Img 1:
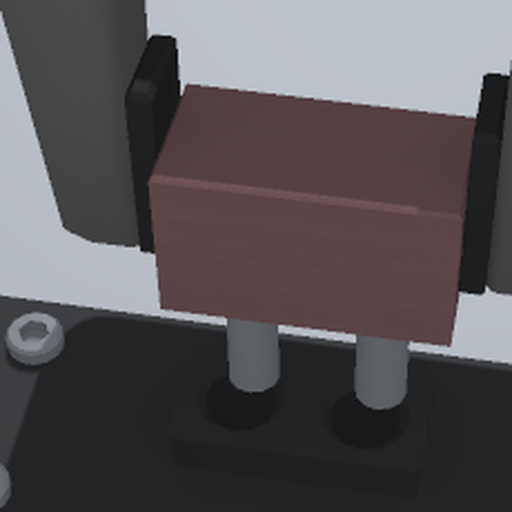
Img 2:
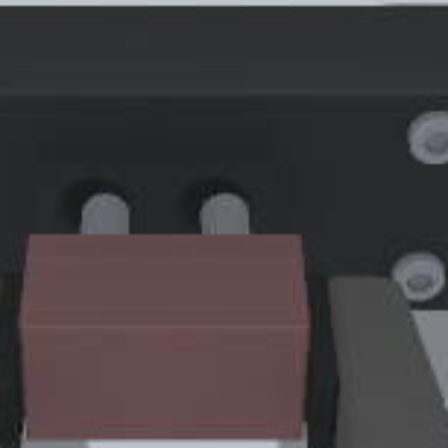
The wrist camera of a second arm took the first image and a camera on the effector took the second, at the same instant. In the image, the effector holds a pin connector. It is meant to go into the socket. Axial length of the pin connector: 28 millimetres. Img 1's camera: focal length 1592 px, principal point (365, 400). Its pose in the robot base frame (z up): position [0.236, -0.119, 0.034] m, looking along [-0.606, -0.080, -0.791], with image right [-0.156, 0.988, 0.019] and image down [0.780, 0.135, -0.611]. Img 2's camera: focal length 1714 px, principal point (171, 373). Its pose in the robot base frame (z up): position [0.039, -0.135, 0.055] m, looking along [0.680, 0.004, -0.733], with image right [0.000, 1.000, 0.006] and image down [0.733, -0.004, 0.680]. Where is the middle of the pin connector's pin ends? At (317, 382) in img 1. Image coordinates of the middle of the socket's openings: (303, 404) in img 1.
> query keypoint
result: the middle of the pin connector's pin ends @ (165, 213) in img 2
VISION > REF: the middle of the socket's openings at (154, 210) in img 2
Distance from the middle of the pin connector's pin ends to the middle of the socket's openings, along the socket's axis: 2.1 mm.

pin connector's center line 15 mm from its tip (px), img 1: (317, 264)
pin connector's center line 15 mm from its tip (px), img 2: (164, 300)
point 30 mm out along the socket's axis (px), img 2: (153, 415)
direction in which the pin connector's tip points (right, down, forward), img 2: [0.00, -0.62, 0.79]
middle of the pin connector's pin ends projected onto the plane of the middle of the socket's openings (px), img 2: (165, 200)
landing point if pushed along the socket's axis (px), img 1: (317, 396)
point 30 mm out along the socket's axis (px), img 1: (299, 175)

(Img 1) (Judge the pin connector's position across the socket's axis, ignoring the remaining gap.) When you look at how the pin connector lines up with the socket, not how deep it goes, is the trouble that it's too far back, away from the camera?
Yes

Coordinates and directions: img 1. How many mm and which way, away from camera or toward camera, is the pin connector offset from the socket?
1 mm away from the camera.

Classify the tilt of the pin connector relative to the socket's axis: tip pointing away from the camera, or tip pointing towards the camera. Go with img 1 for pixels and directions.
towards

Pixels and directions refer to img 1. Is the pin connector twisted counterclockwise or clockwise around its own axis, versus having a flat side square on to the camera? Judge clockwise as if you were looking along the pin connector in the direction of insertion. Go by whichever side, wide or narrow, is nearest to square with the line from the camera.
clockwise

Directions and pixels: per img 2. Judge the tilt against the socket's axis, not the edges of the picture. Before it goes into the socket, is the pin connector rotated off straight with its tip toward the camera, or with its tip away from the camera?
It's rotated with its tip away from the camera.

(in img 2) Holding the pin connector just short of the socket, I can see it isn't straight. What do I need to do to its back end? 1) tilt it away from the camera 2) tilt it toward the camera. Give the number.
1
